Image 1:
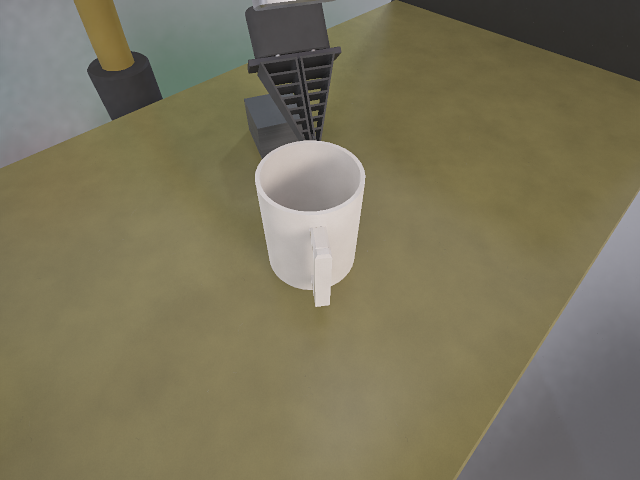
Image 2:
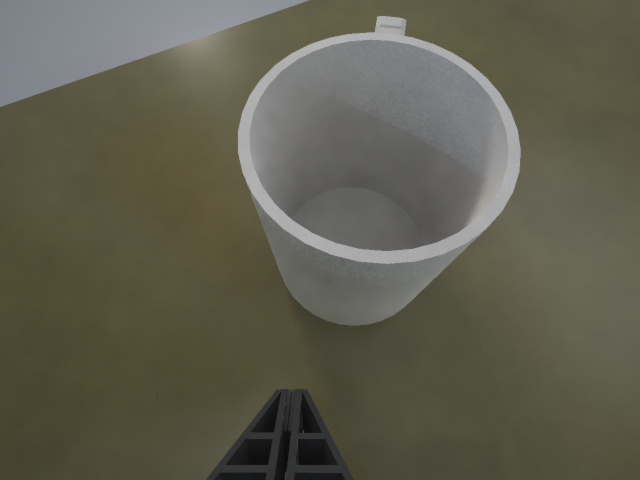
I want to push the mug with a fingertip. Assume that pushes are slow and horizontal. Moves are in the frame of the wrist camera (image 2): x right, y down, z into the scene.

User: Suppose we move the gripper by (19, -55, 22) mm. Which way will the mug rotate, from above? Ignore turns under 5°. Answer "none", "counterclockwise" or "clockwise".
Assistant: none

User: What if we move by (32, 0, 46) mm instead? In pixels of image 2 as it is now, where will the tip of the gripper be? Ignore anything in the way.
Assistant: (369, 361)

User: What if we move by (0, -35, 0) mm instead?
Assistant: (292, 304)
